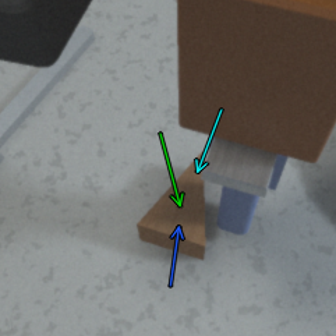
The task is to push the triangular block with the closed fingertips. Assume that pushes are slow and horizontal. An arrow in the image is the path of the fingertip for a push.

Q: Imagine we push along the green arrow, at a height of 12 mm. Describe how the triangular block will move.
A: It slides, and turns clockwise by about 15° (seen from above).
